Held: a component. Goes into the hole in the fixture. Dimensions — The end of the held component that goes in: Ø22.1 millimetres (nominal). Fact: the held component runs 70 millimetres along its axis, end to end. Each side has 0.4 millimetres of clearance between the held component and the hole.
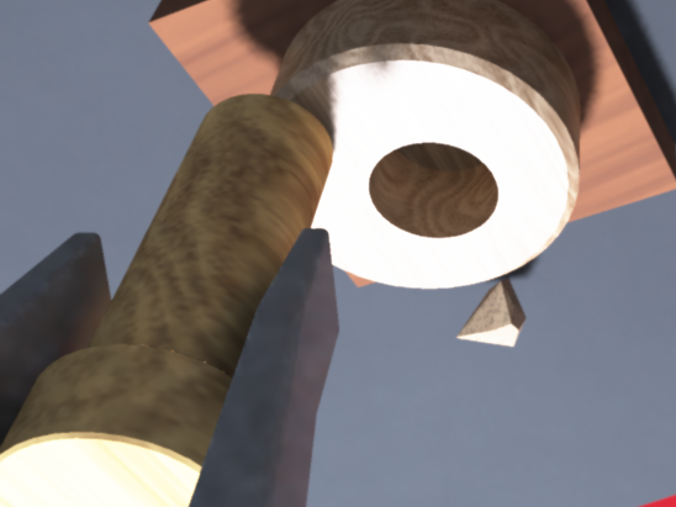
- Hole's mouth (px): (433, 191)
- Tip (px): (266, 147)
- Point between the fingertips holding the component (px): (207, 285)
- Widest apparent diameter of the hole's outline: 131 px
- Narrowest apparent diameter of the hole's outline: 95 px
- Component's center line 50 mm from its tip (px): (169, 382)
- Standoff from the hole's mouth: 2 mm
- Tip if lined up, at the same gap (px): (432, 197)
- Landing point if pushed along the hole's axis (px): (268, 141)
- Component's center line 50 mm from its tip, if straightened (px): (179, 389)

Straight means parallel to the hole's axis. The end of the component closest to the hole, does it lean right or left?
It leans right.

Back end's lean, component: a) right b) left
b

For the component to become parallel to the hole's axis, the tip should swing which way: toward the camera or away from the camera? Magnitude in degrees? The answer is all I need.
Toward, 1°

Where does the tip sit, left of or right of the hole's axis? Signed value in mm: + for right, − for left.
-29

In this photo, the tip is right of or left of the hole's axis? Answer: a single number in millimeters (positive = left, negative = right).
29

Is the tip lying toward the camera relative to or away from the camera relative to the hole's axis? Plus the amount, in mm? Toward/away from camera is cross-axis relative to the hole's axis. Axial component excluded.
Toward, 3 mm

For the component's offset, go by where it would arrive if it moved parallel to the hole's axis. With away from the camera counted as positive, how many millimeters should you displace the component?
3 mm
